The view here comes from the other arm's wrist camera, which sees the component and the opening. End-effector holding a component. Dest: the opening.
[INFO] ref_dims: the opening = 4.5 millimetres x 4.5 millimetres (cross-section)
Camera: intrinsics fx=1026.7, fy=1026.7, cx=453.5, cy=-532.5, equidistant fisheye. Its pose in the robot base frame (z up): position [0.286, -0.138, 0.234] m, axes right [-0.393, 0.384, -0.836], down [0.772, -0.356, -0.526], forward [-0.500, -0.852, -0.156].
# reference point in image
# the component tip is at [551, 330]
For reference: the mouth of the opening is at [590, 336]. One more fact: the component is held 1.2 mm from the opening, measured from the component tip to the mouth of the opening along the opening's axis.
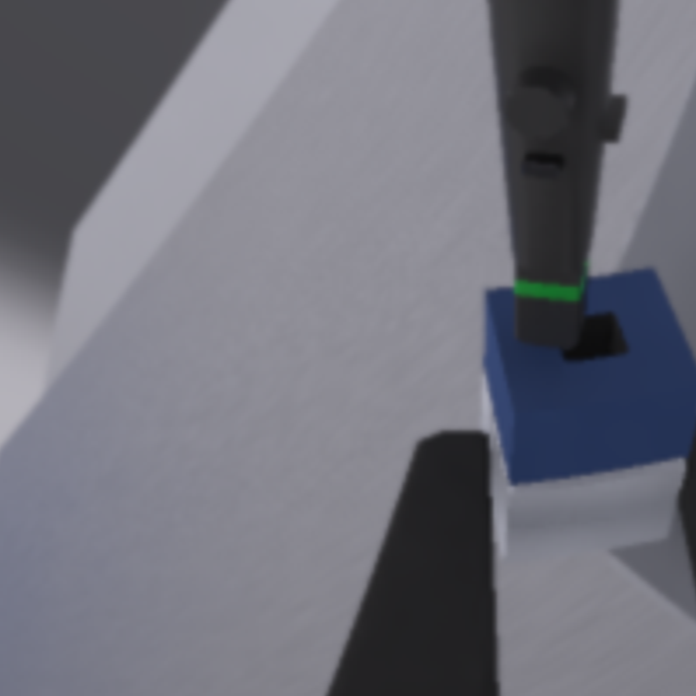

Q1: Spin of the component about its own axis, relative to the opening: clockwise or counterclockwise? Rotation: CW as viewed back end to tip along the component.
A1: Clockwise

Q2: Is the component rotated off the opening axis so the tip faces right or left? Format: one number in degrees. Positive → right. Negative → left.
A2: 2

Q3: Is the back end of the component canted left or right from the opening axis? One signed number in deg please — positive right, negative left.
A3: -2

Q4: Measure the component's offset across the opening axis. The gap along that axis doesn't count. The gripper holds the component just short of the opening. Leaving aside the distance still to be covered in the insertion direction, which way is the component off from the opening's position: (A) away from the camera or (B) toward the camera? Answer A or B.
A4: B

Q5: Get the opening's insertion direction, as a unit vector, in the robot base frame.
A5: [0.77, -0.36, -0.53]

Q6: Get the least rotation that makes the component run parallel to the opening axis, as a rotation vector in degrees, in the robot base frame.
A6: [-2, -1, -2]

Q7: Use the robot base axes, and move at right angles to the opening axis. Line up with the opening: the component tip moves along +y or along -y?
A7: +y

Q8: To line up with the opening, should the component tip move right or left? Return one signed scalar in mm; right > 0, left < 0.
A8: 2.7

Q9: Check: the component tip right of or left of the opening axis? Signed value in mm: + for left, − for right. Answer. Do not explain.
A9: 2.7
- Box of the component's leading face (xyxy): [521, 312, 580, 349]
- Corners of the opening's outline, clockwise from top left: [551, 319], [614, 310], [630, 353], [564, 363]
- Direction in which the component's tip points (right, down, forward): [0.03, 1.00, -0.03]
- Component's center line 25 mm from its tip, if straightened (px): [569, 47]
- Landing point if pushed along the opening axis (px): [550, 340]
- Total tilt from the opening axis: 3 degrees
